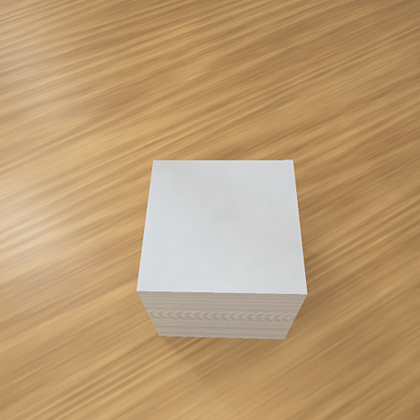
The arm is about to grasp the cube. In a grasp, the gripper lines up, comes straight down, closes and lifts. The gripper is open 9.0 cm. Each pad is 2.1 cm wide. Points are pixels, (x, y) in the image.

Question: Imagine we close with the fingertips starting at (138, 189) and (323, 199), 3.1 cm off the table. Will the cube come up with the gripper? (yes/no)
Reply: yes
